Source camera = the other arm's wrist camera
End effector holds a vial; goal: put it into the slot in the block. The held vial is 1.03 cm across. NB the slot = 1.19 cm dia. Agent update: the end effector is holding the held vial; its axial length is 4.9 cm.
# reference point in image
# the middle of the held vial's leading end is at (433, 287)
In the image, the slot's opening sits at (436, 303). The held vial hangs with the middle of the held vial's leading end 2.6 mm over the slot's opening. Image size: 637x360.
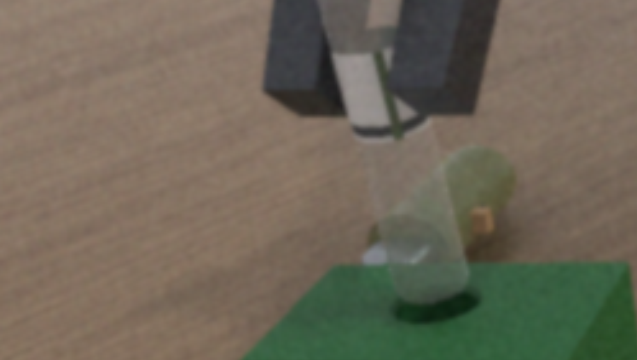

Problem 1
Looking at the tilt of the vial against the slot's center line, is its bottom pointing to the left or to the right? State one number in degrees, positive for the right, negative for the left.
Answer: 3
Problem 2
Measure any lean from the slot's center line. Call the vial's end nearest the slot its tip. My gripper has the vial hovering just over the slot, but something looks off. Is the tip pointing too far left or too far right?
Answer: Too far right.
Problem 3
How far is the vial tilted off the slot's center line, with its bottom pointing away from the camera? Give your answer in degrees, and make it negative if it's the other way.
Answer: 3
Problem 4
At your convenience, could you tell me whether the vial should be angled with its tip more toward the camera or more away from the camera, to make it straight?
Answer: Toward
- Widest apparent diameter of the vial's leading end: 67 px
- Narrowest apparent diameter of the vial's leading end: 28 px
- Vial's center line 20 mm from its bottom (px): (400, 158)
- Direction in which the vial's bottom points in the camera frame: [0.14, 0.87, 0.48]
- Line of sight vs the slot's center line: 67 degrees
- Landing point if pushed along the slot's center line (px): (436, 303)
